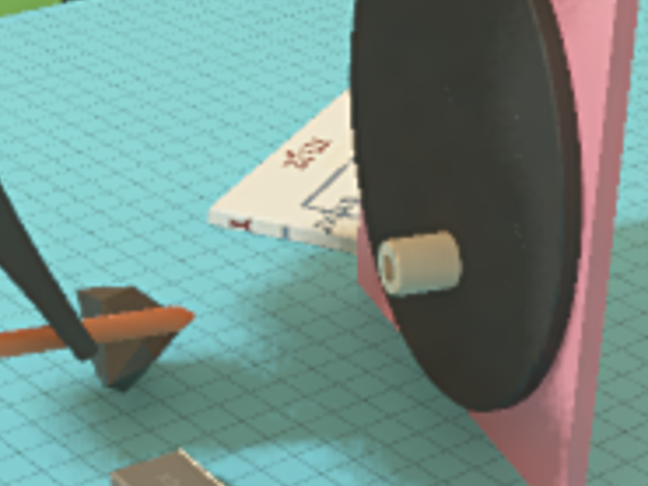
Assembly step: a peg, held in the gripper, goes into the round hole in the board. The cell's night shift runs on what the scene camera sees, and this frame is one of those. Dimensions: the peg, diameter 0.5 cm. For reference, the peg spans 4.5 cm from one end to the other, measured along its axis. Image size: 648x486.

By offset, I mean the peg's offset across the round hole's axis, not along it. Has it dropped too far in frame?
Yes
